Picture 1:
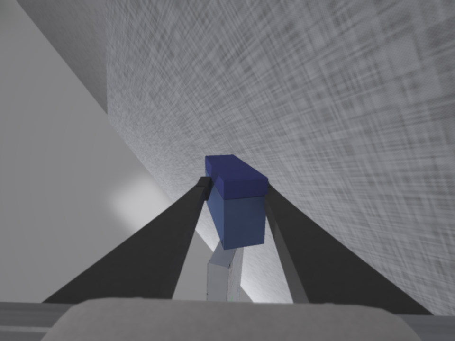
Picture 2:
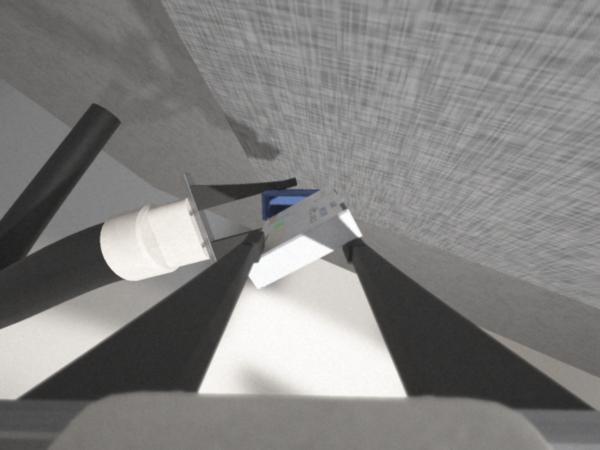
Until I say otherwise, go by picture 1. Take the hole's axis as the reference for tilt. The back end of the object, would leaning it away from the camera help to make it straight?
No
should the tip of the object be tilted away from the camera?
yes
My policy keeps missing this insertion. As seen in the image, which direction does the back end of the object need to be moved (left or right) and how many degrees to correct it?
Right, 2.7 degrees
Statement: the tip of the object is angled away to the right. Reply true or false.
true
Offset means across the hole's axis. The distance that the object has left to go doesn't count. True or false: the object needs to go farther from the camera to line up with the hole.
False
